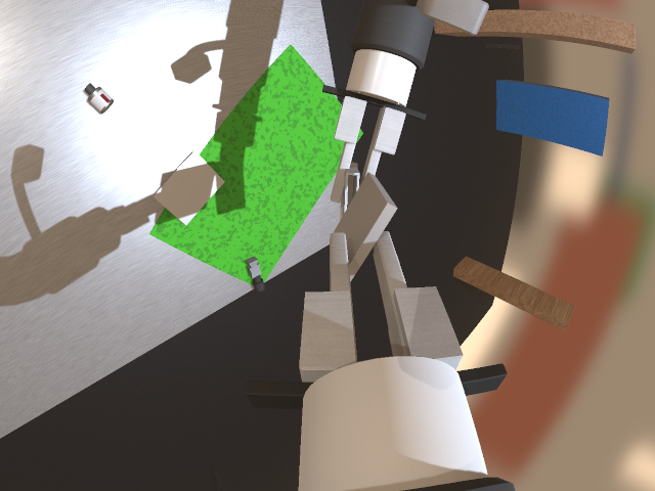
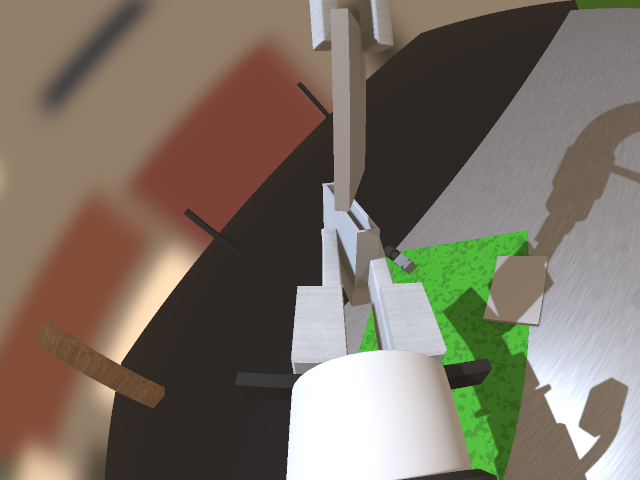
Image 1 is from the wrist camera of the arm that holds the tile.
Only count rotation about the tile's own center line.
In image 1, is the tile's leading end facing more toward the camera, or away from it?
away
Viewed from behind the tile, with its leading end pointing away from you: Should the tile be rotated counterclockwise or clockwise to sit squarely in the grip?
counterclockwise
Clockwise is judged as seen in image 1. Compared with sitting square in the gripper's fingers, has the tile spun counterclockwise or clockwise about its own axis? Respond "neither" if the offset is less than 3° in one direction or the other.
clockwise
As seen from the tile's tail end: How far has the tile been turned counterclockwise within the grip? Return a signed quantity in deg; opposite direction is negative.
-30
